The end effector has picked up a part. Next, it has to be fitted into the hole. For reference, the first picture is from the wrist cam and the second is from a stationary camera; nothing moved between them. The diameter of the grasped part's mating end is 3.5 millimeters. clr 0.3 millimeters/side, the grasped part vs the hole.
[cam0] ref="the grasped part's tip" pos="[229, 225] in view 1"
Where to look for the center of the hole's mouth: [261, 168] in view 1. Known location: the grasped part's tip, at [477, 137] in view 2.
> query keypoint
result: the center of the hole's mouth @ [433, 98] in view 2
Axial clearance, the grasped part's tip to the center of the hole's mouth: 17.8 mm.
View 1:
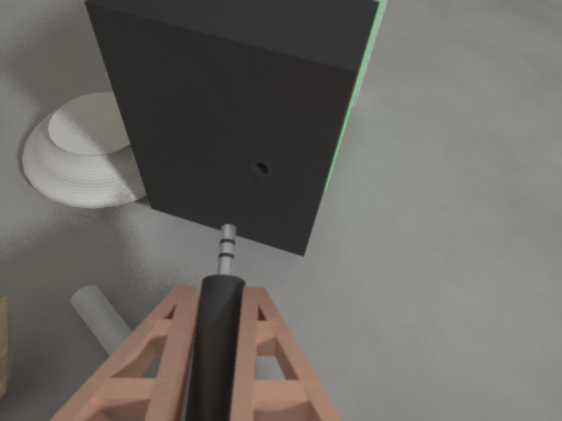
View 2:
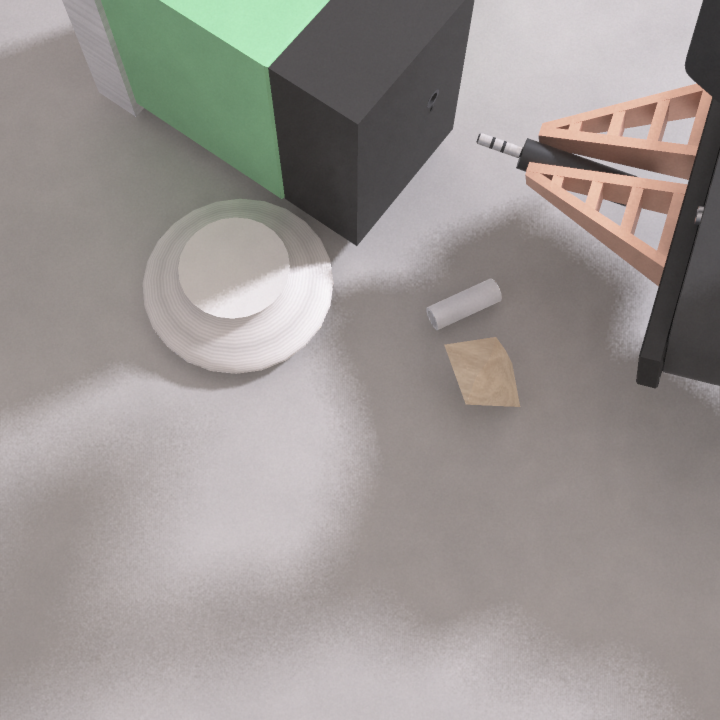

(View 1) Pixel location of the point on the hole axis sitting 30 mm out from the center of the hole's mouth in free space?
[215, 266]

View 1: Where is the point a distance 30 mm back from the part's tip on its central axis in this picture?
[216, 360]

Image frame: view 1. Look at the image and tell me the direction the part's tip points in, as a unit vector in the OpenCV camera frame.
[0.01, -0.86, 0.52]

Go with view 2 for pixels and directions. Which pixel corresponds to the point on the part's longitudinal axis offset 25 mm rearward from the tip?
[556, 165]

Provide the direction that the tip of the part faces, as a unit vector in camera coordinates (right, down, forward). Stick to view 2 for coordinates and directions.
[-0.94, -0.34, 0.03]

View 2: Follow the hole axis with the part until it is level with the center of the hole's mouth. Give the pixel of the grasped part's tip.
[429, 107]

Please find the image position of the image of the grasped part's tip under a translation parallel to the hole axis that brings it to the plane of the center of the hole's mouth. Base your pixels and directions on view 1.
[254, 173]

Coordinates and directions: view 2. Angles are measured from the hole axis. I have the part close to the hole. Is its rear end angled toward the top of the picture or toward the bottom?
Top

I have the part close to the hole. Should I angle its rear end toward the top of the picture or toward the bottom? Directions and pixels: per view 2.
Bottom

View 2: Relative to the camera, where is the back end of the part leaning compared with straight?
Away from the camera

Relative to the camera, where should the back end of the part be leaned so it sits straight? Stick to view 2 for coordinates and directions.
Toward the camera

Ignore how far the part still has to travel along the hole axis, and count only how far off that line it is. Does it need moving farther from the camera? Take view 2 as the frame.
No.

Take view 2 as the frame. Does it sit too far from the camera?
Yes.

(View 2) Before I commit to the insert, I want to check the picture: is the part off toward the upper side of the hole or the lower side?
It's off toward the lower side in the picture.

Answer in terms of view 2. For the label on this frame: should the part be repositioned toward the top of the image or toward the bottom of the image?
Top

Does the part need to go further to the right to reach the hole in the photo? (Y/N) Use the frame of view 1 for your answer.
Y

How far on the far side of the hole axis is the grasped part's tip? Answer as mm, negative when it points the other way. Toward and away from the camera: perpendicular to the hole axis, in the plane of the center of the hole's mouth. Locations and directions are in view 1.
+3

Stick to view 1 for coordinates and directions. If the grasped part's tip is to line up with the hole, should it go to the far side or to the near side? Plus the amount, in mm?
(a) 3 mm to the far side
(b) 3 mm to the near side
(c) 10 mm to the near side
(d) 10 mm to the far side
b
